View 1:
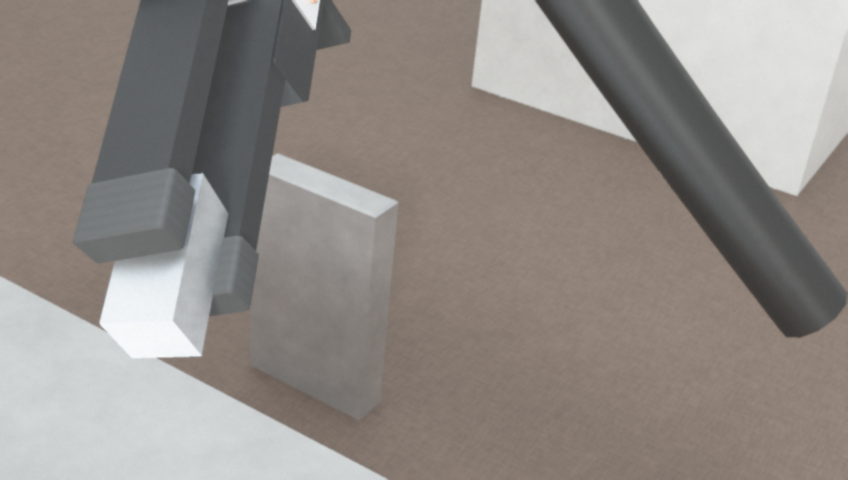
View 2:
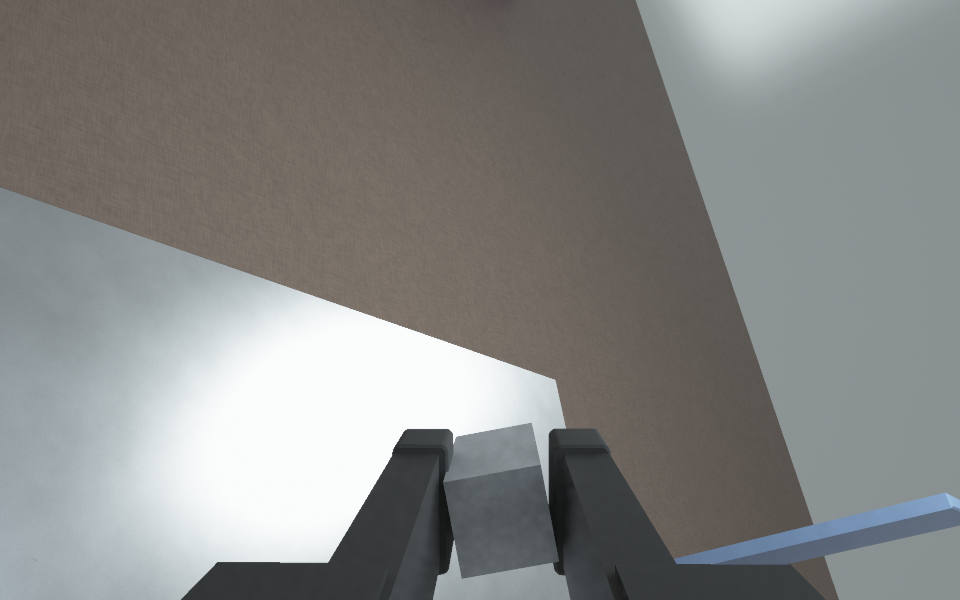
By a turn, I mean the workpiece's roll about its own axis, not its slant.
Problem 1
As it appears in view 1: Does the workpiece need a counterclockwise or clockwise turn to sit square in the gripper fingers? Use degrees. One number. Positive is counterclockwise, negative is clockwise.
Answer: +10
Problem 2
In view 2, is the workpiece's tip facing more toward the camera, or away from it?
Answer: Away
